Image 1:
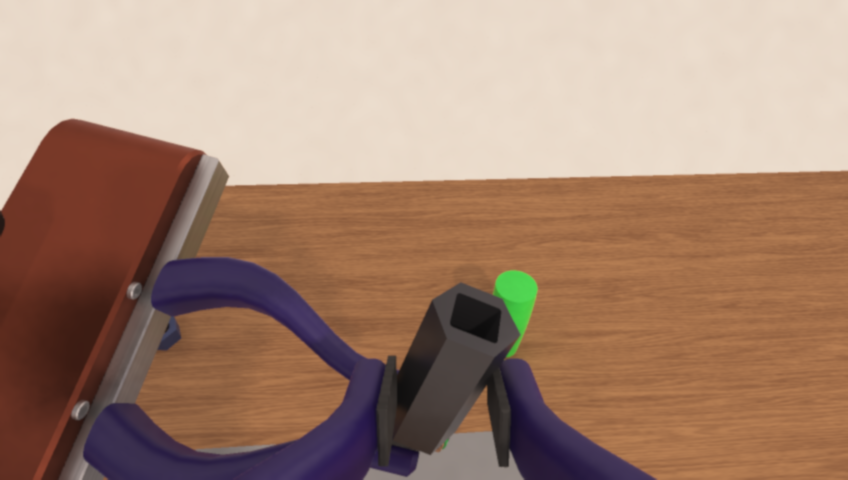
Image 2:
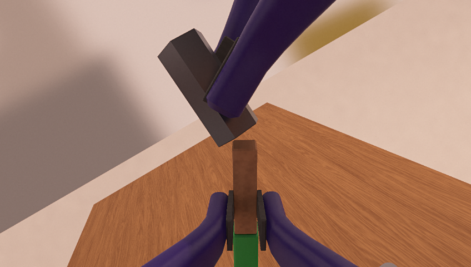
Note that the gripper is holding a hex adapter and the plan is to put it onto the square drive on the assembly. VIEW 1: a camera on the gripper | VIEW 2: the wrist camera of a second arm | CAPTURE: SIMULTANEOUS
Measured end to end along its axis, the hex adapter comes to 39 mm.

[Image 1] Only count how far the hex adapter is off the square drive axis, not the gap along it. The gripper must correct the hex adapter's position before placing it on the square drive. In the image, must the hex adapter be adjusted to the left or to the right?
To the right
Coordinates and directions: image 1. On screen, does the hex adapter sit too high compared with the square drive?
Yes
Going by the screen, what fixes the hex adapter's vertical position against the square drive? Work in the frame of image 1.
Bring it lower
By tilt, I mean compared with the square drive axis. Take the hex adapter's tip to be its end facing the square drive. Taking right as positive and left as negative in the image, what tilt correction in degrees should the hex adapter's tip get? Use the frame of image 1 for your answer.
20°
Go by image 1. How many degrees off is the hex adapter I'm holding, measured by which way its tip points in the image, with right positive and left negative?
-20°
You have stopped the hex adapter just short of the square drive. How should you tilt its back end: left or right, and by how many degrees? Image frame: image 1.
Left, 20°
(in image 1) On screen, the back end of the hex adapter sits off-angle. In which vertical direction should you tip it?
Down
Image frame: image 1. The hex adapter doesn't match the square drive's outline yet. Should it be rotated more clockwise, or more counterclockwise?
It should be rotated more counterclockwise.
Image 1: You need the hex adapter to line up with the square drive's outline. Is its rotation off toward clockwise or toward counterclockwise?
It's off toward clockwise.
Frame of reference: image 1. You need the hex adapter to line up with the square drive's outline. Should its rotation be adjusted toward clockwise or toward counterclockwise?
It should be adjusted toward counterclockwise.
